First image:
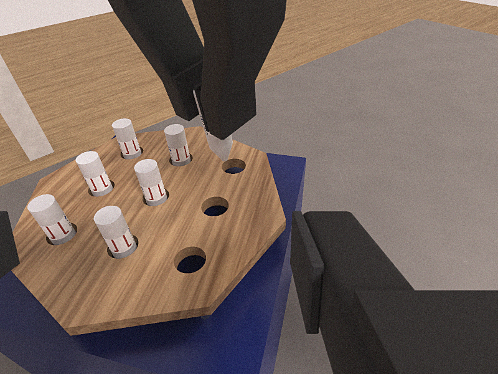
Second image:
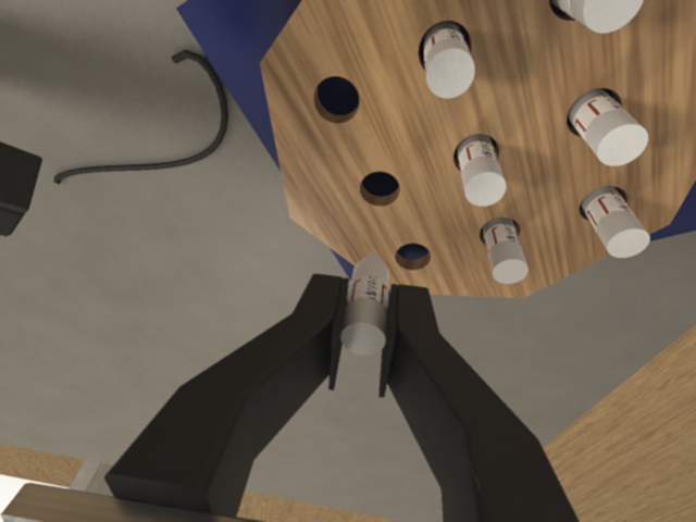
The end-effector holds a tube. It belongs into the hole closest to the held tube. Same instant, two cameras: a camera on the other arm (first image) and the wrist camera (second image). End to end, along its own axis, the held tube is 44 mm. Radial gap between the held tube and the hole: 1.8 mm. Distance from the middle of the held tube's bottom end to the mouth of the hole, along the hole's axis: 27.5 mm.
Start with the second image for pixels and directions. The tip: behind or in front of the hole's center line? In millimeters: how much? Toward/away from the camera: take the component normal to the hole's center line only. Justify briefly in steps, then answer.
The second image: tip at (373, 255), hole at (379, 189)
The first image: tip at (224, 159), hole at (214, 206)
Let g be the gap along the axis, d the offset away from the second image's camera, and s the offset to the right in the second image
s ≈ 0.3 mm
In the second image it looks 24.6 mm out along the axis: 0.52 g + 0.85 d = 24.6
In the first image it looks 9.6 mm across the axis (right is positive): 0.81 d - 0.59 s = 9.6
Solving: g = 27.6 mm, d = 12.1 mm
Answer: 12.1 mm behind

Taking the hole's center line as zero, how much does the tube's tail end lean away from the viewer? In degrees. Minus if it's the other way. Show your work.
If it were straight, the tube would be seen about 41° from end-on
It's seen about 33° from end-on
Its tail end leans 41 - 33 = 8° toward the viewer, so its tip points away from the viewer
Answer: -8
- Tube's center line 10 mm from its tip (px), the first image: (221, 145)
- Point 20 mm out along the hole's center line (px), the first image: (210, 180)
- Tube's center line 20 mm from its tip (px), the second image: (369, 288)
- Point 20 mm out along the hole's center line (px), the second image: (376, 217)
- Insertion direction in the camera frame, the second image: [0.12, -0.66, 0.74]
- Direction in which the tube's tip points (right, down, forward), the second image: [0.12, -0.55, 0.83]
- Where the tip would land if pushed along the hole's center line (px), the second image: (377, 213)
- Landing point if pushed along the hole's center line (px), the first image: (229, 195)
